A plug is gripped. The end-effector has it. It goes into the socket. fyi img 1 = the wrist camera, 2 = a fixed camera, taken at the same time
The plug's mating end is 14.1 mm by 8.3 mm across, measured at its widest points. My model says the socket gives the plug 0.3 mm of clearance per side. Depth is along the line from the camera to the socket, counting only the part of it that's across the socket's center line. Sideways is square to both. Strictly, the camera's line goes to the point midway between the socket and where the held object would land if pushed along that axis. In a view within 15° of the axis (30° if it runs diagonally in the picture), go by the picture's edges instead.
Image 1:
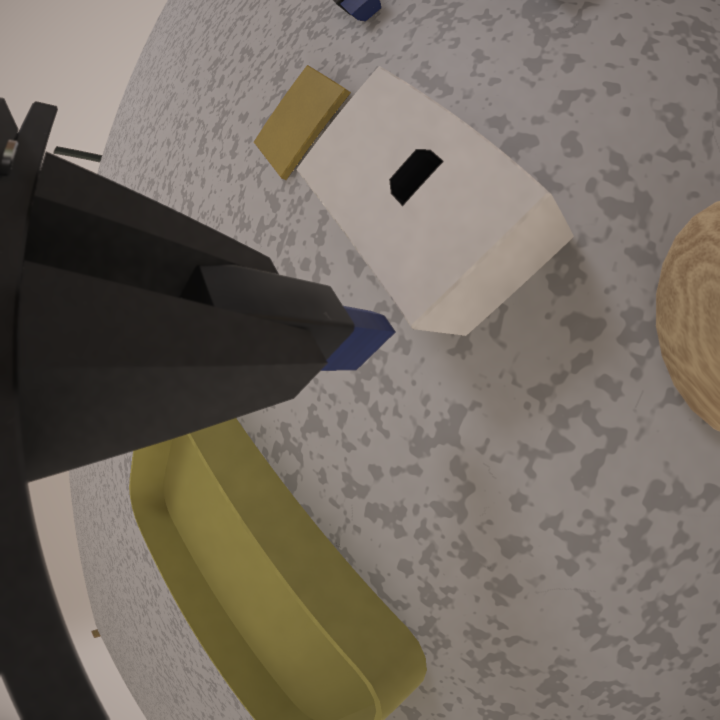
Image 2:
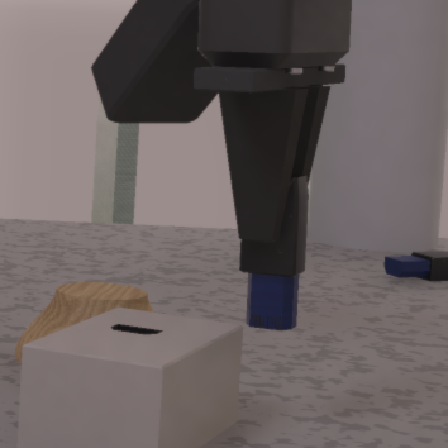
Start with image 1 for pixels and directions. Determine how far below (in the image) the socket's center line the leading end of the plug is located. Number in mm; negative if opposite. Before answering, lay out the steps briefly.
Tip at (367, 338), socket at (412, 173)
Gap along the axis ≈ 1.8 mm
Pushed straight in, it lands at (372, 338)
Its miss has a component of 171.2 px down in the image
Scale that way ≈ 4.23 px/mm
Offset = 171.2 / 4.23 = 40.5 mm
So: 40.5
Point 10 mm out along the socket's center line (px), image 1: (388, 157)
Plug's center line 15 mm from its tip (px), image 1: (323, 334)
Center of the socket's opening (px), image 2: (135, 329)
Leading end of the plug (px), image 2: (269, 326)
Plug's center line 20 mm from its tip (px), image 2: (272, 260)
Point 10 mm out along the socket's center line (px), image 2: (137, 296)
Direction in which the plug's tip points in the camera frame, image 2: [-0.03, 0.99, 0.12]
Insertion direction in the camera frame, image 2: [-0.05, 0.99, 0.13]
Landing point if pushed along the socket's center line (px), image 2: (269, 332)
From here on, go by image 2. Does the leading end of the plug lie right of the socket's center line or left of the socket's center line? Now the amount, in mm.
Right, 39.4 mm
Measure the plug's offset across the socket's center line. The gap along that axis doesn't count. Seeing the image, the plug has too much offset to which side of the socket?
The right
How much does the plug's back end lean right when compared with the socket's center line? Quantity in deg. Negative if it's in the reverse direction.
-1
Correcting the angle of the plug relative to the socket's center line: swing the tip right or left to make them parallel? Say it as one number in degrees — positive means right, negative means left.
-1
